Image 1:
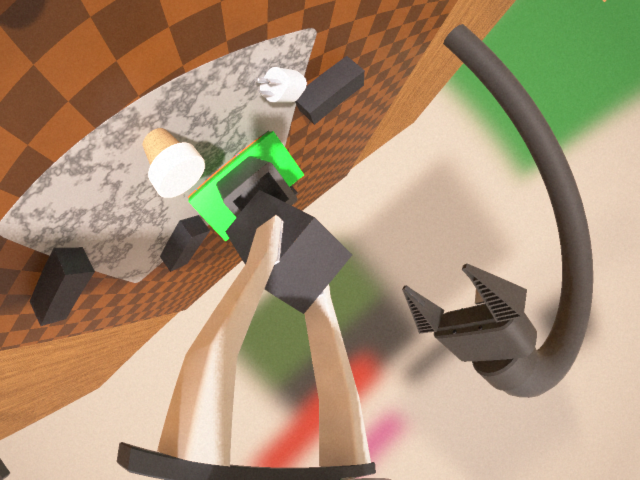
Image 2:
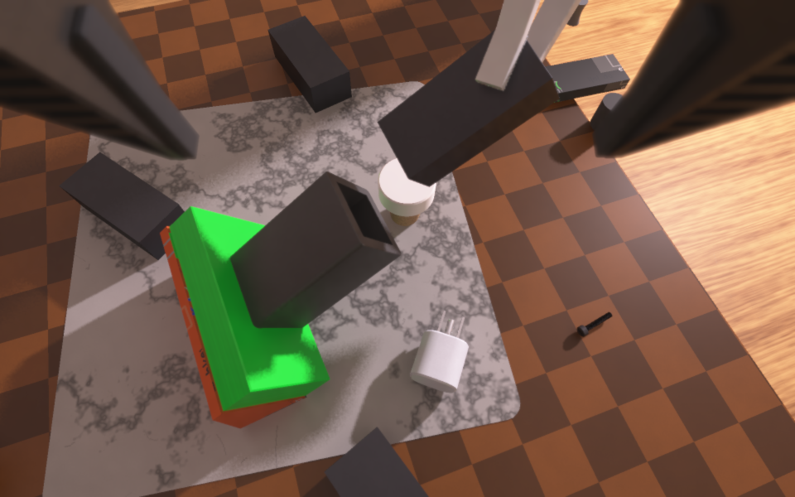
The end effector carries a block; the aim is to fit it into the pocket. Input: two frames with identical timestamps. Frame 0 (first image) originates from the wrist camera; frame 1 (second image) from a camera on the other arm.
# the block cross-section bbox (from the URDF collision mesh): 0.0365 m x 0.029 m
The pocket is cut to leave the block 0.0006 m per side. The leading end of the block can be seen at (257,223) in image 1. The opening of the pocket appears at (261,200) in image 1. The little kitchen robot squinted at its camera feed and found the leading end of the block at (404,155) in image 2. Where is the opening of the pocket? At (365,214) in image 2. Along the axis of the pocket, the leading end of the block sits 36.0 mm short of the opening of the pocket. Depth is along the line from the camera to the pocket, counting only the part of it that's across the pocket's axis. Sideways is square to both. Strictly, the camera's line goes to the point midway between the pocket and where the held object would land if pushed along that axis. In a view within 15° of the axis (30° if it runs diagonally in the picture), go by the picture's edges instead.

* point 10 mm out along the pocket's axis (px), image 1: (264,202)
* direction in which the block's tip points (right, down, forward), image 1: [-0.47, -0.32, 0.82]
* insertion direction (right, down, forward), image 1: [-0.41, -0.37, 0.83]
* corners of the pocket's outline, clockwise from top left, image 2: (336,181), (366,195), (393,245), (363,236)
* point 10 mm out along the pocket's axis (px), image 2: (378,203)
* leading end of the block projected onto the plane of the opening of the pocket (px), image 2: (356,195)
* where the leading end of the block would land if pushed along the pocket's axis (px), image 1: (247,210)

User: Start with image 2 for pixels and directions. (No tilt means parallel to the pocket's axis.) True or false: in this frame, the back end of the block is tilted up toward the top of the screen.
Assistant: False

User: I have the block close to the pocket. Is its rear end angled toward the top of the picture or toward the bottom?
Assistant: Bottom

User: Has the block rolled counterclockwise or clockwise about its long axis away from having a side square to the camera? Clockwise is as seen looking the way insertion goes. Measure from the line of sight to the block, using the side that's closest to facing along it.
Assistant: clockwise

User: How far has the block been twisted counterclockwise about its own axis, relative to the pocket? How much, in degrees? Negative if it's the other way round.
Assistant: 9

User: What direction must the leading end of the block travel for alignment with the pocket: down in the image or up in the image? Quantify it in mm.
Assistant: down, 11 mm

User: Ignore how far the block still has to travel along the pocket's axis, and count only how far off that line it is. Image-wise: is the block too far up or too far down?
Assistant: Too far up

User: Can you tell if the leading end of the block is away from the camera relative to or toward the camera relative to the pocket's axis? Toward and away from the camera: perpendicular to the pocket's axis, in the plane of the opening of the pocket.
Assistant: away

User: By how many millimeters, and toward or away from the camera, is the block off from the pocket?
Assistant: 9 mm away from the camera.

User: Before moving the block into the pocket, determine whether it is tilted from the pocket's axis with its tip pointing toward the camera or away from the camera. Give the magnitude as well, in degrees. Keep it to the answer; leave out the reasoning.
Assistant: away, 2°

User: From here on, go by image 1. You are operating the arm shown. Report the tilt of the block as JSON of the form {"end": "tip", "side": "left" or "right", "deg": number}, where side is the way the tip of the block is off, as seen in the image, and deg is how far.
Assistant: {"end": "tip", "side": "left", "deg": 4}

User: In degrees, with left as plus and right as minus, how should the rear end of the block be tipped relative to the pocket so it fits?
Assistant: +4°
